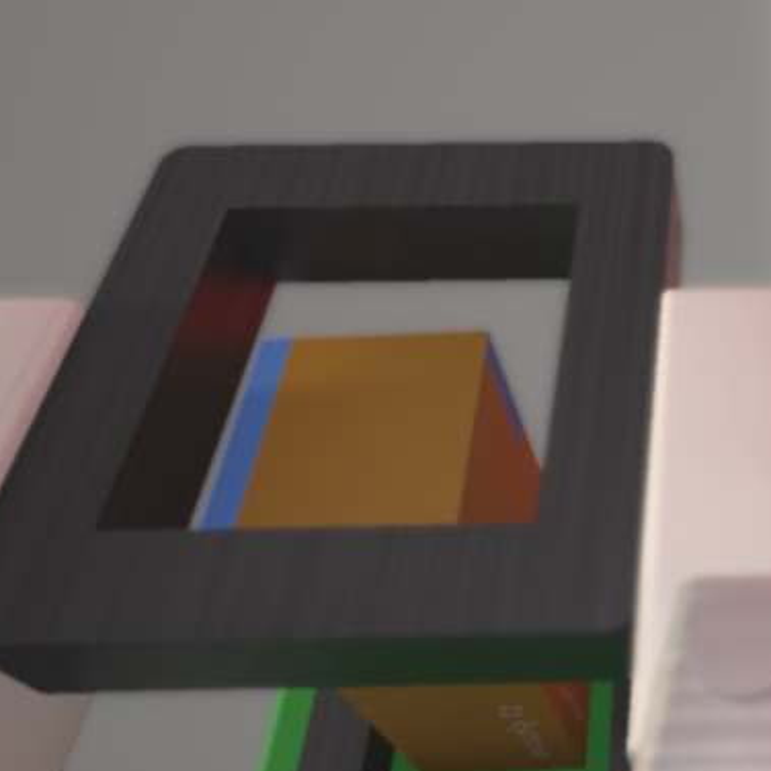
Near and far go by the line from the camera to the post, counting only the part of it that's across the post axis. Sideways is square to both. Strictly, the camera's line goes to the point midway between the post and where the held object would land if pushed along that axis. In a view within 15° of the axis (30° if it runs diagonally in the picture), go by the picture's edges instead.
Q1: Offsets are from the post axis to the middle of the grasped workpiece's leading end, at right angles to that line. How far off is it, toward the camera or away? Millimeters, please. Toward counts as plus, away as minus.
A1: +2 mm

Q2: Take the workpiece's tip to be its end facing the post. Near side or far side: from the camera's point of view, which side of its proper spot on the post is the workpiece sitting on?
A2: Near side

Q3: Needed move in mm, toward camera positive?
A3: -2 mm

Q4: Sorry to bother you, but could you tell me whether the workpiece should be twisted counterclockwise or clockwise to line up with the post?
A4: Counterclockwise

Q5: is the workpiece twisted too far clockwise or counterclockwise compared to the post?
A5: clockwise

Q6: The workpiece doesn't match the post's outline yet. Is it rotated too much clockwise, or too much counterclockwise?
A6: It's rotated too much clockwise.

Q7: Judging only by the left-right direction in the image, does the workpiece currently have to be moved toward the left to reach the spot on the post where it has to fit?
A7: Yes
